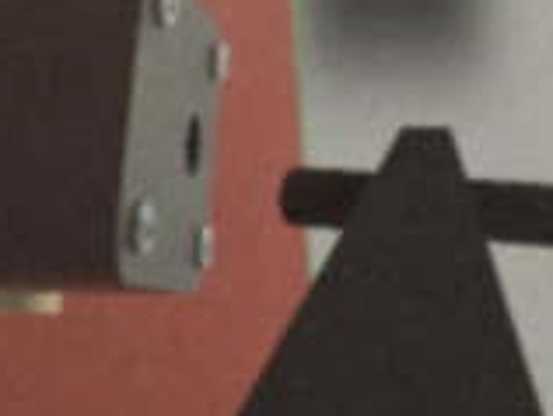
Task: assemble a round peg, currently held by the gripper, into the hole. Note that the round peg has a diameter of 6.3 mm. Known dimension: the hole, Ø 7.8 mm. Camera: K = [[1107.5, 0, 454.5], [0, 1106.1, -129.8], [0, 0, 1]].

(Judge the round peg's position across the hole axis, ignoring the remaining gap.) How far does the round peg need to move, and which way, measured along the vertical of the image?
6 mm toward the top

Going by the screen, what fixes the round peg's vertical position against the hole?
Bring it higher

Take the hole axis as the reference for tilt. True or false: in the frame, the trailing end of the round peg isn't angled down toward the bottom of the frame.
False

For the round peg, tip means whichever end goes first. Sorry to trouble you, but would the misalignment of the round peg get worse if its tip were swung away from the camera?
Yes

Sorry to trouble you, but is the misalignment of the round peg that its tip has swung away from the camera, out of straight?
Yes

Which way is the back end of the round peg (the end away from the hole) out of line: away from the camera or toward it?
Toward it

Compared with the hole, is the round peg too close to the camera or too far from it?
Too close

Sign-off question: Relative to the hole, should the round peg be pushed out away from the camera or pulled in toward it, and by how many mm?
Out away from the camera, 21 mm

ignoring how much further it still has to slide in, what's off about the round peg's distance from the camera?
it's too close
